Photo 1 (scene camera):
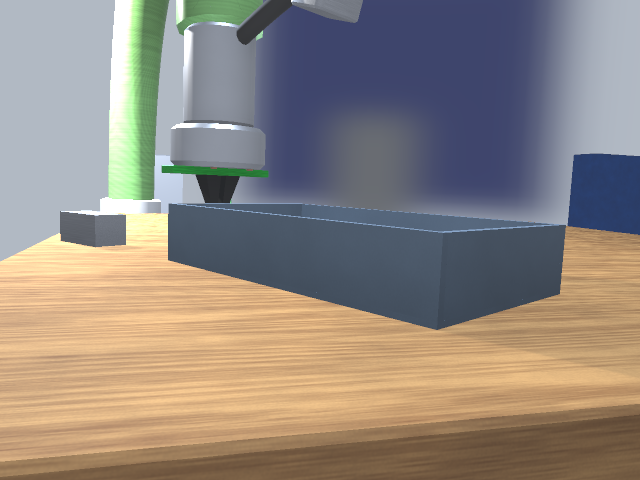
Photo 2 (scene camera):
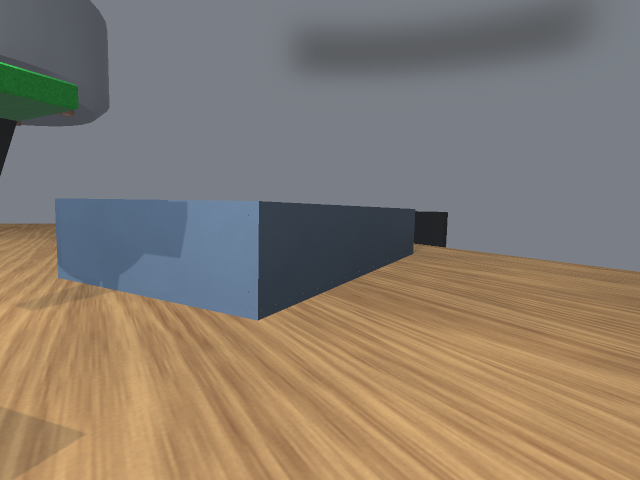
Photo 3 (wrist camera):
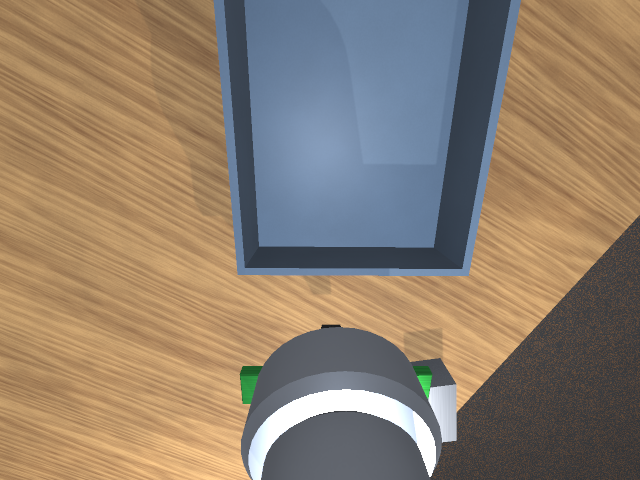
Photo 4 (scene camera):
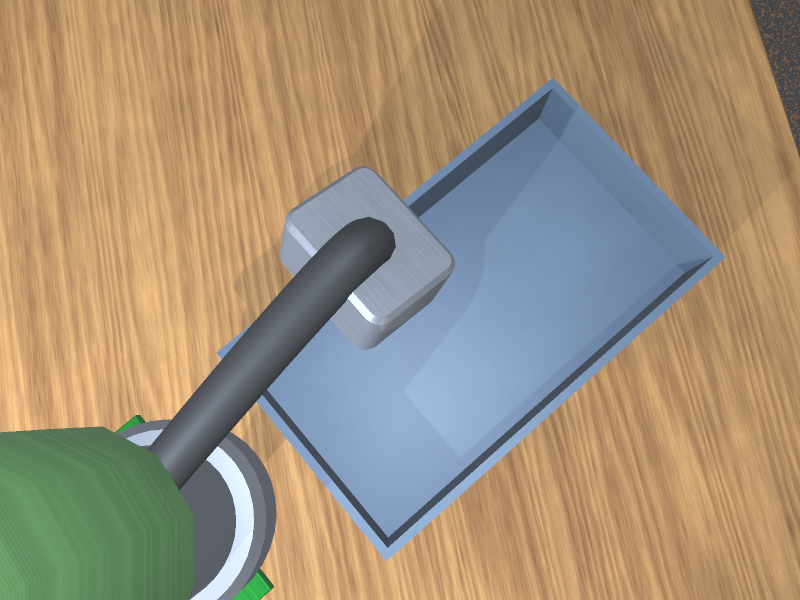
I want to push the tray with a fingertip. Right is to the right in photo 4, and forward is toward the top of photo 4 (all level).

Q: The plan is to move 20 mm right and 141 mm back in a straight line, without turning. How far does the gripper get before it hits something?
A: About 70 mm
